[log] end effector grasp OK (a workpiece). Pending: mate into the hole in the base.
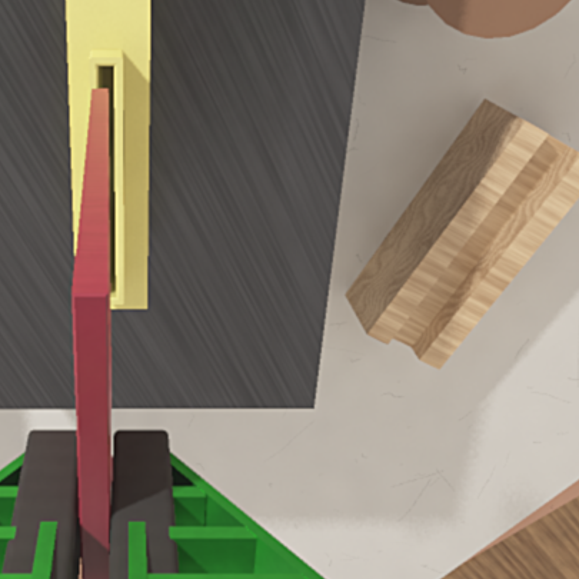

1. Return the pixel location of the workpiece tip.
(102, 233)
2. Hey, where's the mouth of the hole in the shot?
(107, 190)
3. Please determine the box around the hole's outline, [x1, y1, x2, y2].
[97, 66, 116, 298]
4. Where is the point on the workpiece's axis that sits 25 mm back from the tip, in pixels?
(101, 289)
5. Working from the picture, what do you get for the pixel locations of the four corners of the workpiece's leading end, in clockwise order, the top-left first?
(91, 88), (108, 88), (111, 356), (96, 356)
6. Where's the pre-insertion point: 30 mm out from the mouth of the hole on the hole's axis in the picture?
(104, 241)
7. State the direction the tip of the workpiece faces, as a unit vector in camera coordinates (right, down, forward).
[-0.02, -0.44, 0.90]
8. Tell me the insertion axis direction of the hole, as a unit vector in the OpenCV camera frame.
[0.00, -0.45, 0.89]
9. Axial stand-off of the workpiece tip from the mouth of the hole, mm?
31.0 mm
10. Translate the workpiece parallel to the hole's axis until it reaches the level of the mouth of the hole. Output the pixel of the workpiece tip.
(105, 181)
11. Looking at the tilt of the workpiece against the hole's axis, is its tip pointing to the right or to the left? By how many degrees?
1° left
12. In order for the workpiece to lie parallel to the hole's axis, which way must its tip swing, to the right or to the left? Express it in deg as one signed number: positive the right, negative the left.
+1
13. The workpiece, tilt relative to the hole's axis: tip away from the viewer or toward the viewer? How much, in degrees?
1° away
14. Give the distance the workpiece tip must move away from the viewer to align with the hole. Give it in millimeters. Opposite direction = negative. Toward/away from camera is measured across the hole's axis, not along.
+2.0
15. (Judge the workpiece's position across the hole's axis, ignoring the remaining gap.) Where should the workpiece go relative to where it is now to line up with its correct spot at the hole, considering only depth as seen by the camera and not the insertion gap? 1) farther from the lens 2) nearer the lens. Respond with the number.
1
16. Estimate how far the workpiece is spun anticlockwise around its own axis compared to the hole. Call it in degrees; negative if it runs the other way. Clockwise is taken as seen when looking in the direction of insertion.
0
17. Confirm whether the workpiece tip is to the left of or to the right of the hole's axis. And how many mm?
0.6 mm left
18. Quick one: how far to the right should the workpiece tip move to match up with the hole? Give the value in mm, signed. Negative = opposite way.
+0.6
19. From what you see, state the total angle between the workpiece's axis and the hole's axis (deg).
1
